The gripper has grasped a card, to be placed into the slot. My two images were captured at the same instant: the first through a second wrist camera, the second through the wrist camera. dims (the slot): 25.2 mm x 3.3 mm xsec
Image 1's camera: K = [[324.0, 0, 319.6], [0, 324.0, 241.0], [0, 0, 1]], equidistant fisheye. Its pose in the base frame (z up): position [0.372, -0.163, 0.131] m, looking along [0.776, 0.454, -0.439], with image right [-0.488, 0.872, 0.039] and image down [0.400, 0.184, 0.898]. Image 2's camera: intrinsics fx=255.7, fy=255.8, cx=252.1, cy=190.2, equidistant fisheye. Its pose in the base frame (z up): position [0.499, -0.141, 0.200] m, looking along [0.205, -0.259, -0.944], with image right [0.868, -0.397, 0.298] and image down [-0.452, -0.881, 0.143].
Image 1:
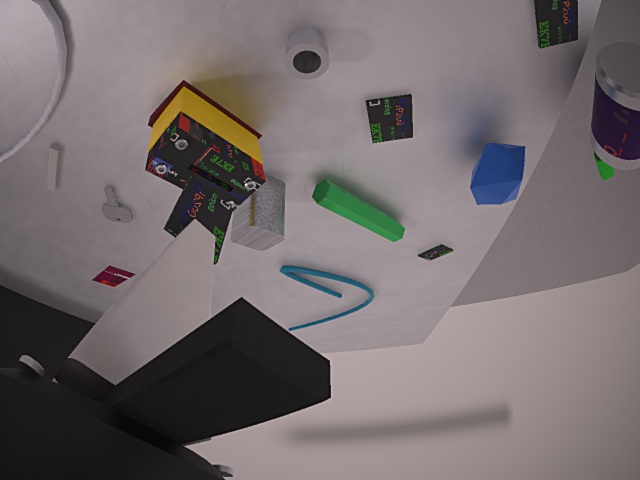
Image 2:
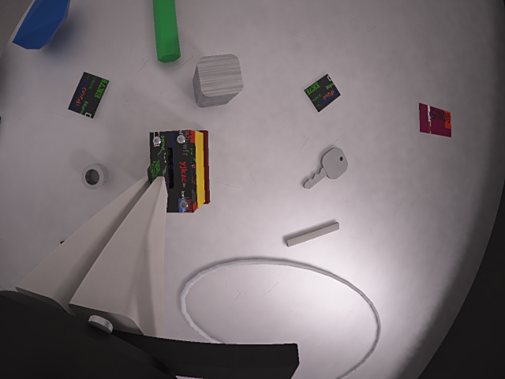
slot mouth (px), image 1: (211, 178)
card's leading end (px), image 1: (211, 193)
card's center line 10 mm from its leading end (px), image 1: (205, 208)
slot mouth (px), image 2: (170, 168)
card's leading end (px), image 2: (165, 169)
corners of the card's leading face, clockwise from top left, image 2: (161, 149), (164, 149), (168, 188), (165, 189)
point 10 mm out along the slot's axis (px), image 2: (165, 169)
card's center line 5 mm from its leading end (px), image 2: (163, 173)
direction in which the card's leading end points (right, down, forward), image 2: [-0.13, -0.42, 0.90]
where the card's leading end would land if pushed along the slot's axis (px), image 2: (170, 168)
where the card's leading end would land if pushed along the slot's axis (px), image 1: (211, 178)
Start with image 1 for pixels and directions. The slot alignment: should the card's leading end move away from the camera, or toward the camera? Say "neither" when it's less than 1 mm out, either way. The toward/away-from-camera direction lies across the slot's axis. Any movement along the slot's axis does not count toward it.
neither
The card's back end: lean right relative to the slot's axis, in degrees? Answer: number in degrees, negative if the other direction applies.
-17.1
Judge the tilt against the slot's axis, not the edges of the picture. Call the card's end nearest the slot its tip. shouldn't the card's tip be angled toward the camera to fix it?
yes
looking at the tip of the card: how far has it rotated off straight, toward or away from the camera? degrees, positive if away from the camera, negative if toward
+5.5°
